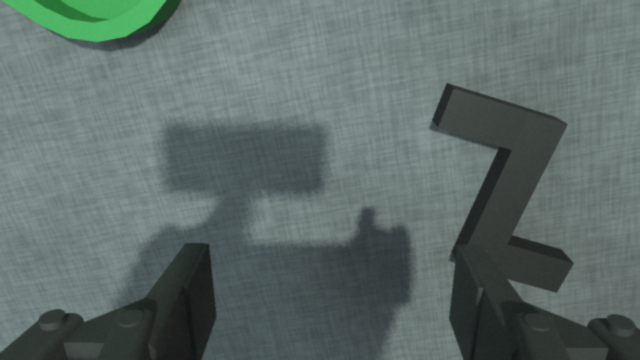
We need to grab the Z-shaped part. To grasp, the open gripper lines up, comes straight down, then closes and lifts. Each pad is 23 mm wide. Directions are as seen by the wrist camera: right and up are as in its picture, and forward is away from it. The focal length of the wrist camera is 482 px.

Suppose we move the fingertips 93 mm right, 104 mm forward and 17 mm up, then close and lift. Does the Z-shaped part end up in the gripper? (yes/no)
no

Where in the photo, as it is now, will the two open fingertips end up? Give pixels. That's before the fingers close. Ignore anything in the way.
(453, 200) and (586, 200)

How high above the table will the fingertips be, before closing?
24 mm
